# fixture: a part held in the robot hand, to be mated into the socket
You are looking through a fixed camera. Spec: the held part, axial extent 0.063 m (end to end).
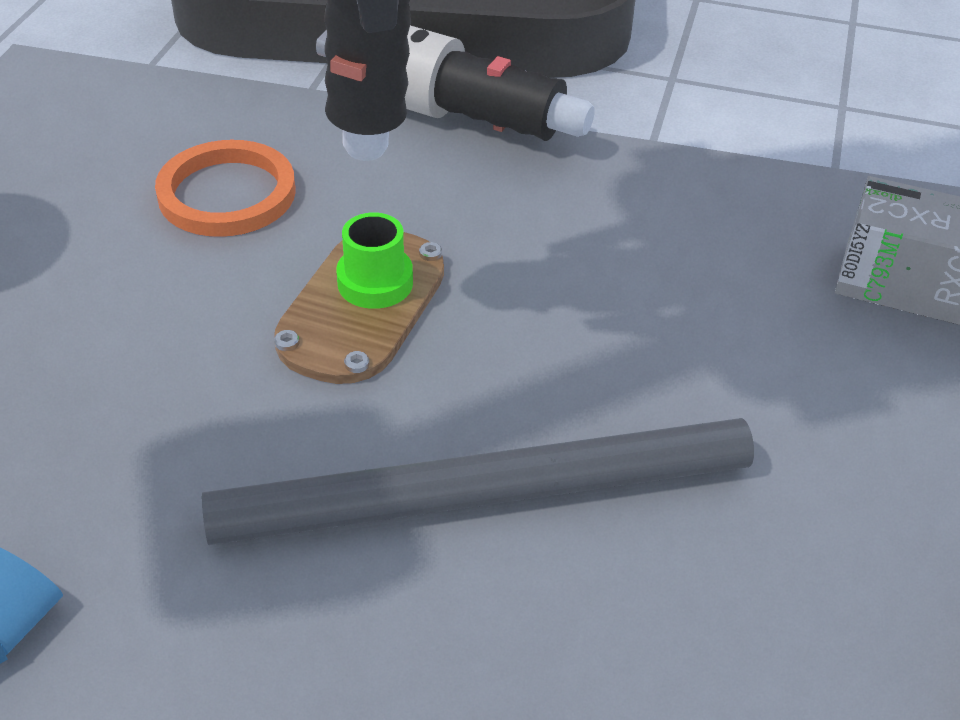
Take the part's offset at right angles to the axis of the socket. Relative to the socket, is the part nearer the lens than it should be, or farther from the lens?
Nearer
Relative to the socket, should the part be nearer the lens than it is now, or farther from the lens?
Farther
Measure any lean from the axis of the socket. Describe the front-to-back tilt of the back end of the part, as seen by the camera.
Leaning toward the camera
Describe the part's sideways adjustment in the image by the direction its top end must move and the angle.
Left, 3°
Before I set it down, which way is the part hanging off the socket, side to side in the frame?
Left
